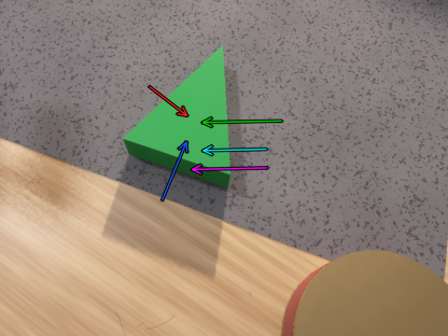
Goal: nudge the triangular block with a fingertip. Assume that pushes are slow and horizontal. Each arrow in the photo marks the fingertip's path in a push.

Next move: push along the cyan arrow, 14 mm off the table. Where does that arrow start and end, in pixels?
From [266, 149] to [203, 150]

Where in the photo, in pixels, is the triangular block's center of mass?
[193, 124]

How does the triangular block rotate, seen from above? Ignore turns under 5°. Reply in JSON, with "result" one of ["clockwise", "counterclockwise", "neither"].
{"result": "clockwise"}
